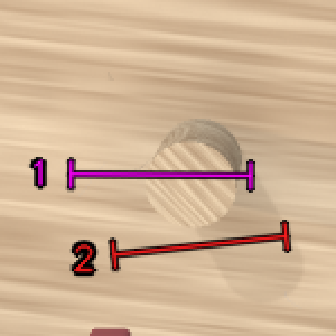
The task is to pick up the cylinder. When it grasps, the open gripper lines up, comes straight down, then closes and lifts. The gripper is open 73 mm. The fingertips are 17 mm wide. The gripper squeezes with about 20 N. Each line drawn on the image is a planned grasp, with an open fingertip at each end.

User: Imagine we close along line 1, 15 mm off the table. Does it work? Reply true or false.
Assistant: true
